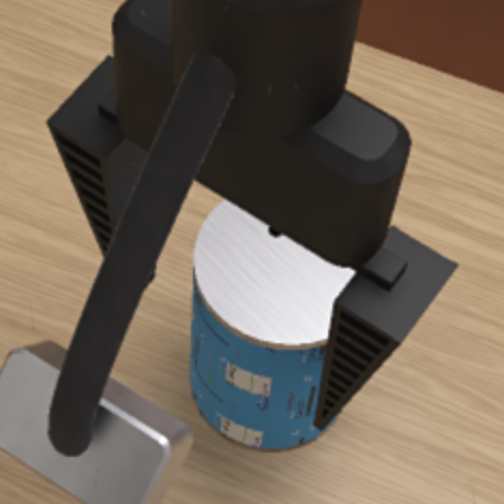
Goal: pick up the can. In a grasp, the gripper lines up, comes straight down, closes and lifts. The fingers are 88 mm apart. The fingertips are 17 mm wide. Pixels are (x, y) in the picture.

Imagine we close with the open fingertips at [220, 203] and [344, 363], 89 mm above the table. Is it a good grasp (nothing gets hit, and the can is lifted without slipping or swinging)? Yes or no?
Yes
